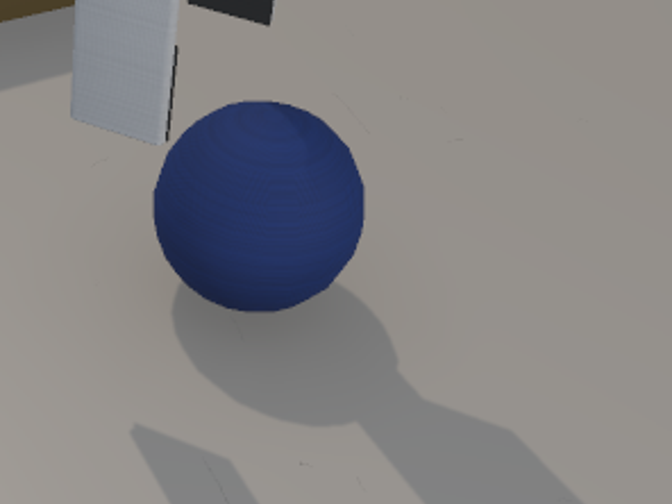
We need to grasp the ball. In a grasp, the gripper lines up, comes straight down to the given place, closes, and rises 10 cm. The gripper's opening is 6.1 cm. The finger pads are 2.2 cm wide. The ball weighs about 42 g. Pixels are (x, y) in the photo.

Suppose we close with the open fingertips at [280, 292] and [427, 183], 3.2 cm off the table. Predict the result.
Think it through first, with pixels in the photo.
Way in: clear.
The fingers overlap it by 1.3 cm from their tips.
They only catch its edge, so the first finger pushes it aside.
Answer: A finger catches its edge, and pushes it aside.
